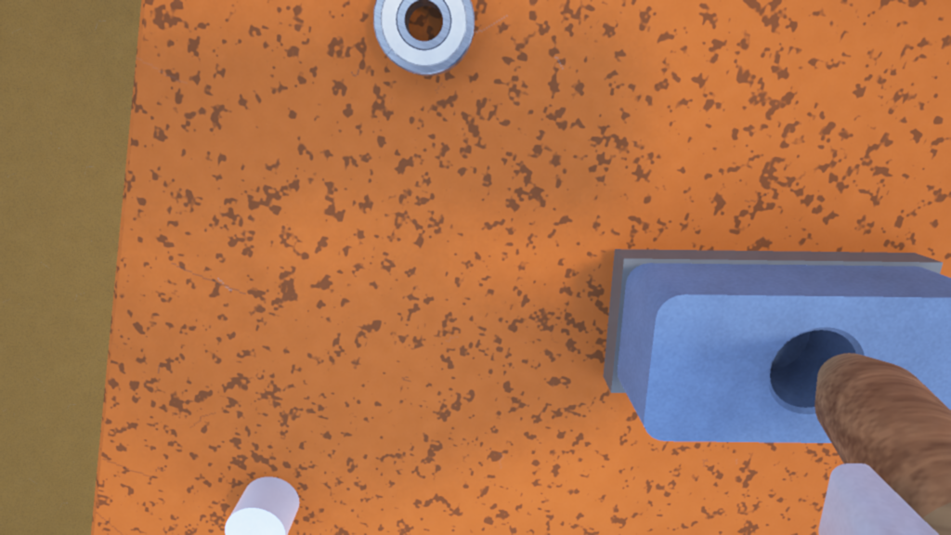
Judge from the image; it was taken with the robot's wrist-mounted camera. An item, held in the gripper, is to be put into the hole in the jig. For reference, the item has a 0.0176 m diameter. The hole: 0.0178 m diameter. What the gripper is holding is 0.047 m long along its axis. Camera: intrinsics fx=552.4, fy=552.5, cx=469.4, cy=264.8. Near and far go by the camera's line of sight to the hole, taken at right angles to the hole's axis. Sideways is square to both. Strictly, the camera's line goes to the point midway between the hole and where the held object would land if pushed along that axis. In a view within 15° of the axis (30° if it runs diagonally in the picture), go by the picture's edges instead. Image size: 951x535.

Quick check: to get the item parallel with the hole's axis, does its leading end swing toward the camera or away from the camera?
toward
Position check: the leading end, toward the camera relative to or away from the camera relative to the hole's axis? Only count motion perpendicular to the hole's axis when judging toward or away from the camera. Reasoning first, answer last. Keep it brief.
Leading end at (848, 378), hole at (816, 371)
Gap along the axis ≈ 3.9 mm
Pushed straight in, it lands at (835, 368)
Its miss has a component of 11.8 px away from the camera
Scale that way ≈ 4.28 px/mm
Offset = 11.8 / 4.28 = 2.8 mm
Final answer: away
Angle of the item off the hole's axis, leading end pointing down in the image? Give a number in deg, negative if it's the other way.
-9
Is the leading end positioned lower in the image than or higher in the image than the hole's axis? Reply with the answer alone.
higher
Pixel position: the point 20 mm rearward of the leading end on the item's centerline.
(893, 434)
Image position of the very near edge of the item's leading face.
(826, 360)
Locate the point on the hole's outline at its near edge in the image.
(785, 348)
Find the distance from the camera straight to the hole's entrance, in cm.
13.6 cm
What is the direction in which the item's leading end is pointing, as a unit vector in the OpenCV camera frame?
[0.26, -0.28, 0.92]
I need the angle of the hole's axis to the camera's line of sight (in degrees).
41°
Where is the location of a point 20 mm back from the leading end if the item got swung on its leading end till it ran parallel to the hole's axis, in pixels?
(928, 437)
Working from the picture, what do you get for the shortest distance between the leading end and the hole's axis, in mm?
3.9 mm
